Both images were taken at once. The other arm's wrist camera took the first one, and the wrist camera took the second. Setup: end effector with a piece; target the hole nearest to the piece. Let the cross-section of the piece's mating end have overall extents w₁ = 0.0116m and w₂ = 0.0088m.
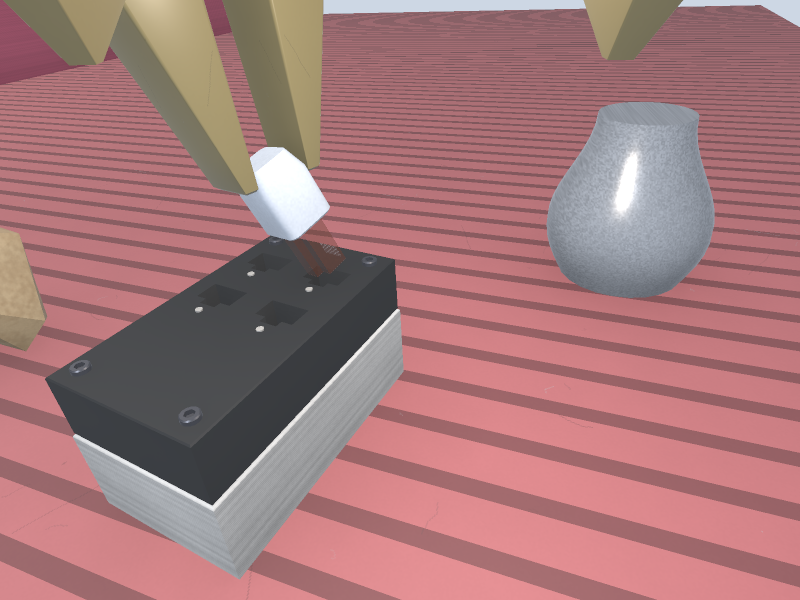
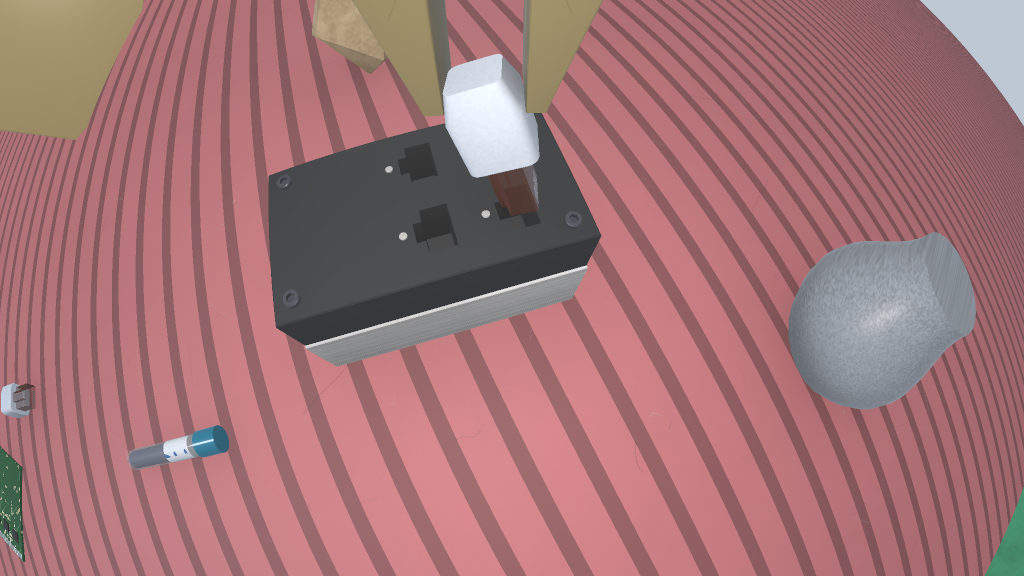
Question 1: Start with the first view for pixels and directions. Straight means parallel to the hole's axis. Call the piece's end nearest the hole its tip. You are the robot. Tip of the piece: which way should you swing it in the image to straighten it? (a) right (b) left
b
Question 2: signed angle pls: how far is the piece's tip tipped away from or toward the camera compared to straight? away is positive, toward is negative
+2.8°
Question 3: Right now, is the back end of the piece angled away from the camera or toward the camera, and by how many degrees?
Toward the camera, 2.8 degrees
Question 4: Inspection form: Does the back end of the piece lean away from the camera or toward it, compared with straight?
The back end leans 2.8° toward the camera.
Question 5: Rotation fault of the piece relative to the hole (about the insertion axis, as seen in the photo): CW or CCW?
CW
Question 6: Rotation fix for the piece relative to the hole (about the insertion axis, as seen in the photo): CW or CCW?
CCW
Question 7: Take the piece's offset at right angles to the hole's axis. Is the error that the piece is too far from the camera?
Yes
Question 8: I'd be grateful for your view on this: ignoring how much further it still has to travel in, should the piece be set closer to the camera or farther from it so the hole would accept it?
closer
